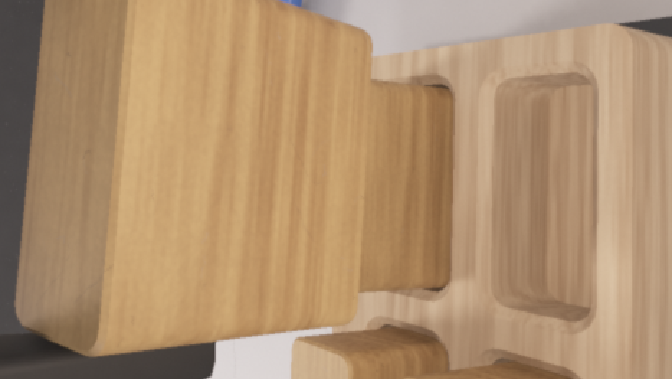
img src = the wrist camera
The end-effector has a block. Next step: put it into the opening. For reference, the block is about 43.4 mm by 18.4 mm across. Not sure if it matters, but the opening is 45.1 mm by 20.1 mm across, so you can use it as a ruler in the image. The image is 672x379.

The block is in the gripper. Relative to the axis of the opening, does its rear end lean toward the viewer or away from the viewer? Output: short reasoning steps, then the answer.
Leading end at [315, 172]
30 mm back along its center line: [169, 156]
If it were straight, that would be at [142, 164]
The difference has a component of 22.3 px toward the viewer
At about 3.68 px/mm, that's 22.3 / 3.68 = 6.1 mm
Its rear end leans asin(6.1 / 30) = 12° that way, so its leading end points away from the viewer
=> Toward

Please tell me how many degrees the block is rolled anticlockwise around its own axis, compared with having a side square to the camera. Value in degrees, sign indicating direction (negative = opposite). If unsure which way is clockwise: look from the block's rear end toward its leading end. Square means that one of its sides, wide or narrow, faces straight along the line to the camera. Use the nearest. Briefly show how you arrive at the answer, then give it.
Across its leading end, its midline runs from [306, 311] to [324, 36]
Square to the camera, that would run from [302, 310] to [328, 36]
So it's rolled about 2° anticlockwise
=> 2

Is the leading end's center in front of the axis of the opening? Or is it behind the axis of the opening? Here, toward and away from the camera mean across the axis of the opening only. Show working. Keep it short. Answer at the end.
Leading end at [315, 172], opening at [532, 193]
Gap along the axis ≈ 52.5 mm
Pushed straight in, it lands at [528, 181]
Its miss has a component of 3.9 px away from the viewer
Scale that way ≈ 4.96 px/mm
Offset = 3.9 / 4.96 = 0.8 mm
=> Behind
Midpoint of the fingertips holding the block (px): [213, 156]
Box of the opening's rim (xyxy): [483, 69, 587, 327]
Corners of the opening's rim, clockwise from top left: [487, 78], [587, 69], [585, 327], [483, 304]
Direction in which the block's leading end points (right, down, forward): [0.75, 0.12, 0.65]
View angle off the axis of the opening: 33 deg
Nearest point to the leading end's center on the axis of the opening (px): [319, 186]
